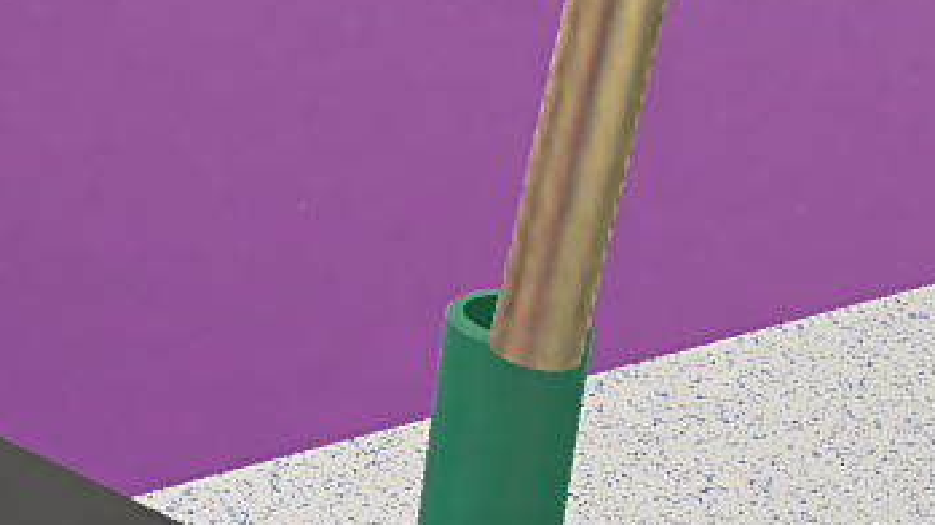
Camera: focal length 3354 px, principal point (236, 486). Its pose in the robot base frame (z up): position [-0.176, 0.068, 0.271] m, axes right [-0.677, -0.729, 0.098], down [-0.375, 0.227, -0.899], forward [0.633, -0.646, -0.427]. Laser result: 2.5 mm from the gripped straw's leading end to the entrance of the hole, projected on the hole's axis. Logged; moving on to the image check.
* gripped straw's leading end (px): (534, 351)
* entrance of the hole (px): (520, 316)
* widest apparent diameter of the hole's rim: 114 px
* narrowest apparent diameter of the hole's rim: 42 px
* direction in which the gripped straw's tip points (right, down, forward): [-0.17, 0.89, 0.41]
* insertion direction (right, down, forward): [-0.10, 0.90, 0.43]
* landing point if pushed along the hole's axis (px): (529, 384)
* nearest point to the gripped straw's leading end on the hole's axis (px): (524, 284)
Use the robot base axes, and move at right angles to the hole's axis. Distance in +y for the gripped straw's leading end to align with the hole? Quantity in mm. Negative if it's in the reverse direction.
-8.8
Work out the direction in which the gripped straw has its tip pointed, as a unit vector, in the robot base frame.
[0.04, 0.07, -1.00]
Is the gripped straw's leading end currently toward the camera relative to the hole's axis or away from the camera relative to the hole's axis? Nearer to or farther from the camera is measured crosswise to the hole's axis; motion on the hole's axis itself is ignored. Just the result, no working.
toward
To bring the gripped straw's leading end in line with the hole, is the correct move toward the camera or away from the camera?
away
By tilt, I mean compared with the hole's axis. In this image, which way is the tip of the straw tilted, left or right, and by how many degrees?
Left, 4 degrees
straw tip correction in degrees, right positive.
4
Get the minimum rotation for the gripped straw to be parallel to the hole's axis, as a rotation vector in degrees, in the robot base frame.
[-4, 2, 0]
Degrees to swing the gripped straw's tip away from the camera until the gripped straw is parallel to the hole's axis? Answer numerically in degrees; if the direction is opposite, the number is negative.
1
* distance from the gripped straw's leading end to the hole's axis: 12.6 mm
